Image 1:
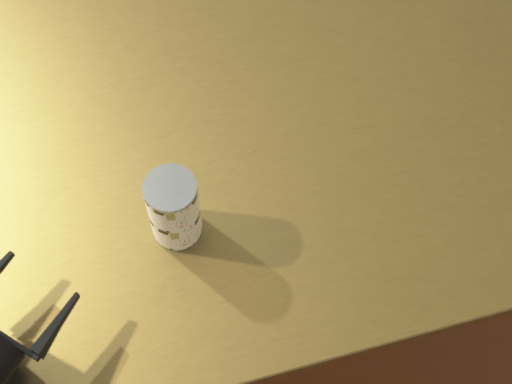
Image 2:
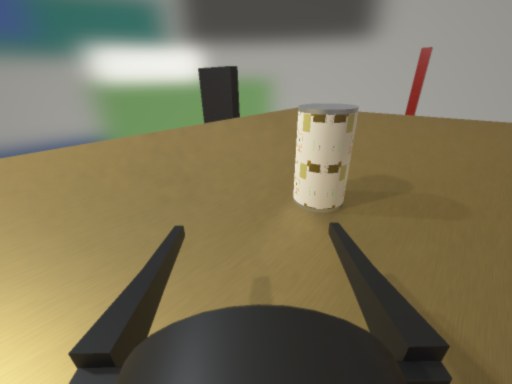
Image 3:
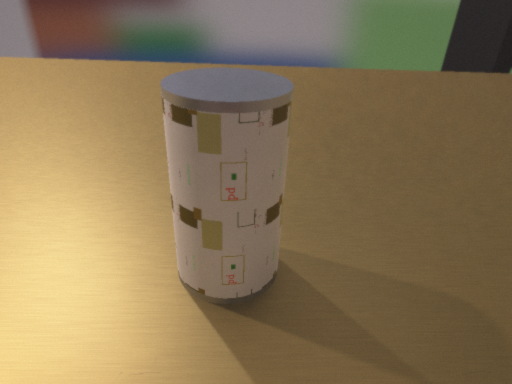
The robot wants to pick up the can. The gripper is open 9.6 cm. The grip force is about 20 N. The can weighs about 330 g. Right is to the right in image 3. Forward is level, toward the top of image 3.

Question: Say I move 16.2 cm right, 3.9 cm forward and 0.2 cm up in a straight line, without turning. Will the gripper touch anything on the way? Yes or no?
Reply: No
